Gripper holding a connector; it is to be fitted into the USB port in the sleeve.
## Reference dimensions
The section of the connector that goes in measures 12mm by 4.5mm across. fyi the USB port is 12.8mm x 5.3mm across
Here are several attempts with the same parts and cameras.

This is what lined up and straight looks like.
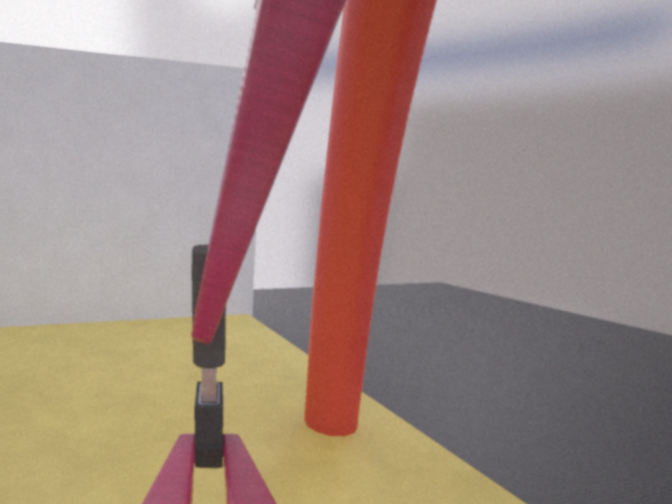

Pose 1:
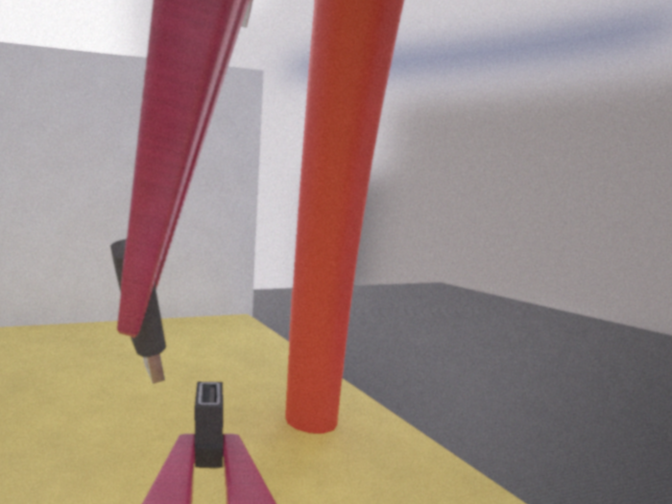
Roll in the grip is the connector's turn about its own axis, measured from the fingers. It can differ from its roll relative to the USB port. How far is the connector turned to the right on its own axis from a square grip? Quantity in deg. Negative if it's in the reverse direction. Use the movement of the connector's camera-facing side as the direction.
21
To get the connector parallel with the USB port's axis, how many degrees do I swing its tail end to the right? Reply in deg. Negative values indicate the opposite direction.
6
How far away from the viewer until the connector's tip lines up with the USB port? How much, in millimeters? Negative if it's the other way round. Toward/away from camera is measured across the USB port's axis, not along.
-12.8

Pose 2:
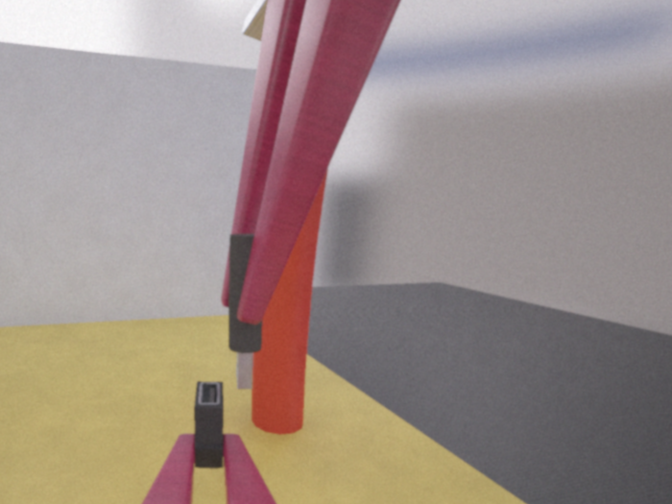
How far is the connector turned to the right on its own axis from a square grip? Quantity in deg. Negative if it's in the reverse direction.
-13
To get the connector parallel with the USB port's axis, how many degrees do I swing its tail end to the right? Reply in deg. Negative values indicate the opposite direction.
0
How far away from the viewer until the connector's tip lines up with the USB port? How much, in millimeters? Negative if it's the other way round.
-1.0
